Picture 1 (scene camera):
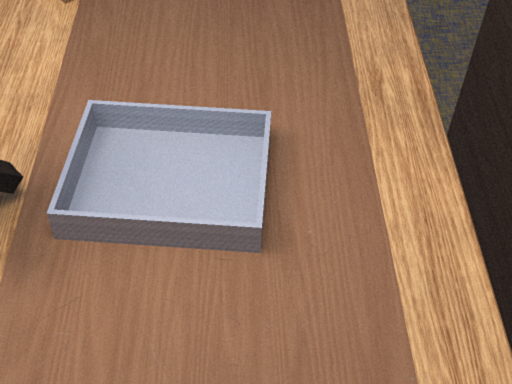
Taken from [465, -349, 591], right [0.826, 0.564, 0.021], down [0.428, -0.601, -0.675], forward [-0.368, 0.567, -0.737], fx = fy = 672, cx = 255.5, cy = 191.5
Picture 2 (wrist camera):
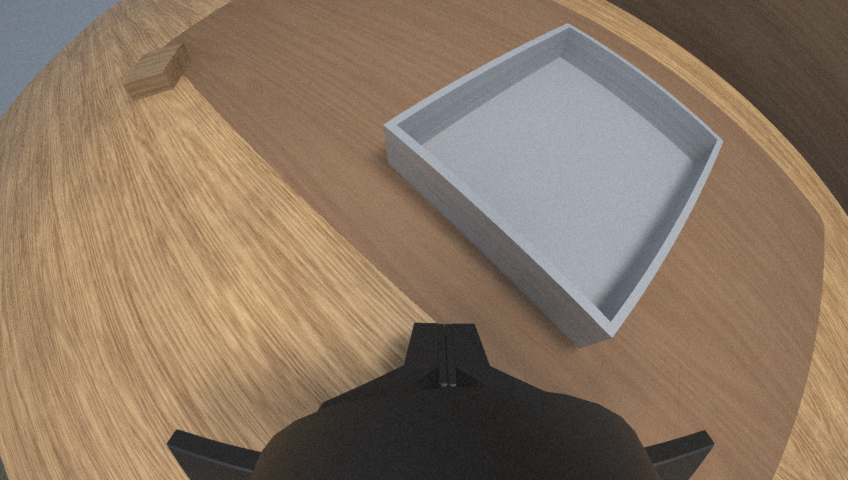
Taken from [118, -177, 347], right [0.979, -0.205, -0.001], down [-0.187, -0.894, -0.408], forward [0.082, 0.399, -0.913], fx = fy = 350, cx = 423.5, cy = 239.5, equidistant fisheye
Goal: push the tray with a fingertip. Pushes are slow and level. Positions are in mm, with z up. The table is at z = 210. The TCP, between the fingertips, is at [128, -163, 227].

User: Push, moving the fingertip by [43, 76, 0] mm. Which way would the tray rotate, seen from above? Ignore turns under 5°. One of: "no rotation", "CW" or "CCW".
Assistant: CW

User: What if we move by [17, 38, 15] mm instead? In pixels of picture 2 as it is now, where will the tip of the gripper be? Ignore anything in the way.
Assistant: [470, 215]

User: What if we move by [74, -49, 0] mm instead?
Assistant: [655, 408]
